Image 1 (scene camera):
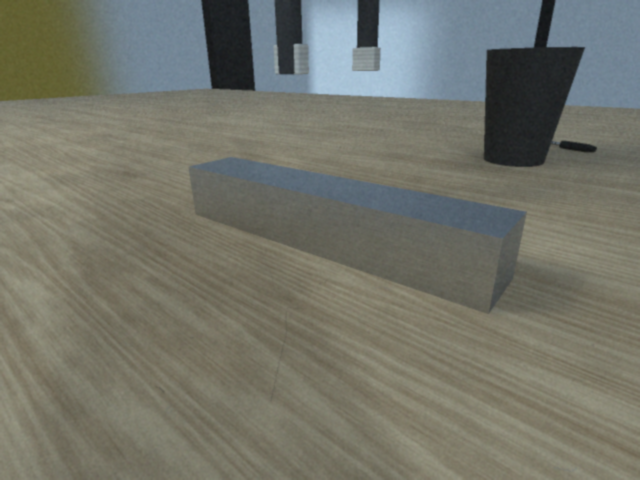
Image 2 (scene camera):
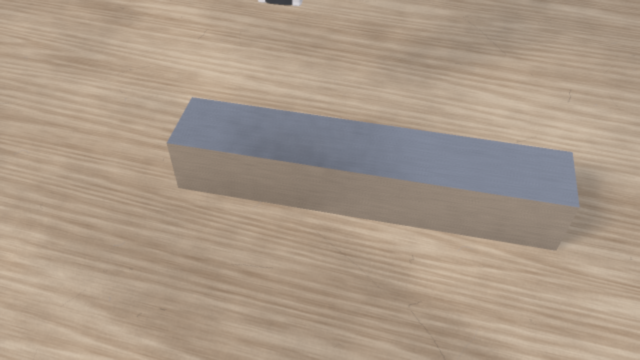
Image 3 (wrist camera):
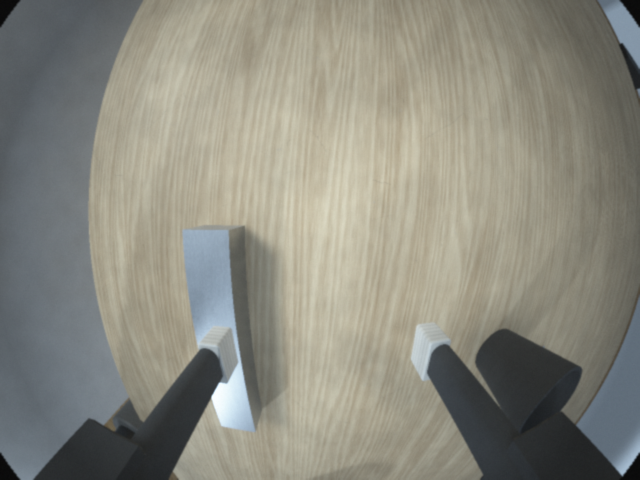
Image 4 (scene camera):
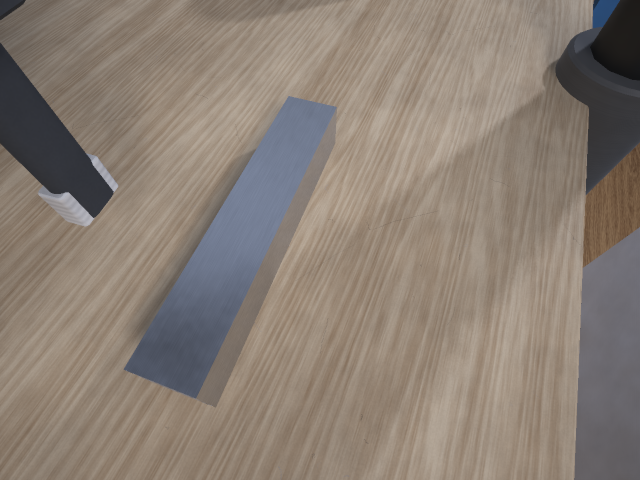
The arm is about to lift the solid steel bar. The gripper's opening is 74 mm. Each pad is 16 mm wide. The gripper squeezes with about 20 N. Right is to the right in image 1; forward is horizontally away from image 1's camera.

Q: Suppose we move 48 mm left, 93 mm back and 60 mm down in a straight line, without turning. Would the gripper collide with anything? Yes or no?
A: Yes
